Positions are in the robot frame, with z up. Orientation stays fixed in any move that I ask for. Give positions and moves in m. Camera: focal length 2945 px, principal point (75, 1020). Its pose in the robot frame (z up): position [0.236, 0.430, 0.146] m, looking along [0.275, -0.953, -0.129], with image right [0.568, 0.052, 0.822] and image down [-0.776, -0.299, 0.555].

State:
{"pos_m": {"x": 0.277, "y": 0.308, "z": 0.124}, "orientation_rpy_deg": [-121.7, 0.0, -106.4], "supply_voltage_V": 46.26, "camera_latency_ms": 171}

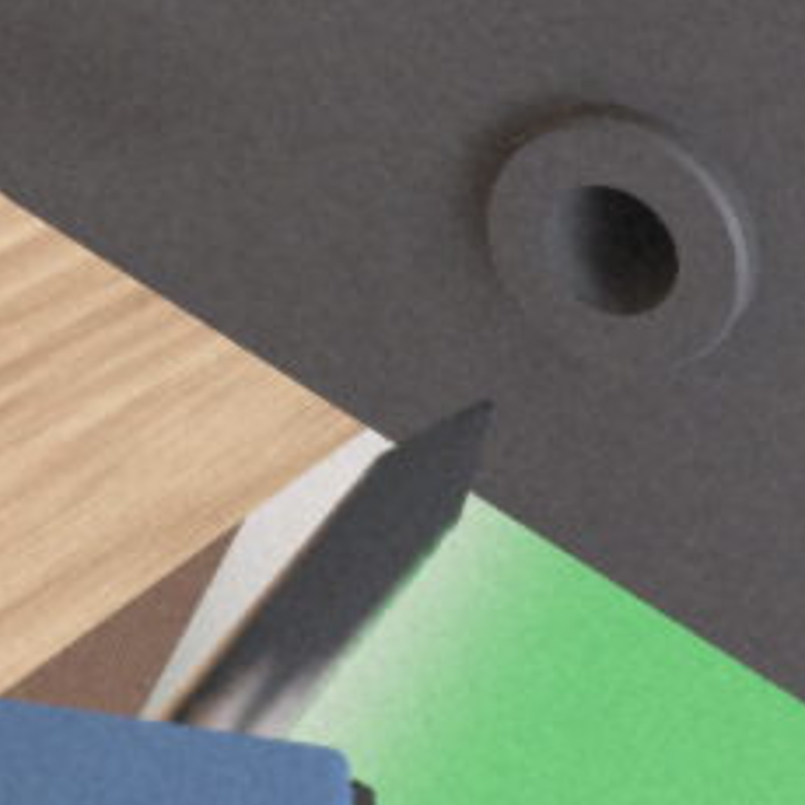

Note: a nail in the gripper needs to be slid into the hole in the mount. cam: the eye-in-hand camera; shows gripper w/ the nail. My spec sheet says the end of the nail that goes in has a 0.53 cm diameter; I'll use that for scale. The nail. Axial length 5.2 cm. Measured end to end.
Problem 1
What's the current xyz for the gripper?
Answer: {"x": 0.277, "y": 0.308, "z": 0.124}

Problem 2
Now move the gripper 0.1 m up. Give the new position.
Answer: {"x": 0.277, "y": 0.308, "z": 0.224}
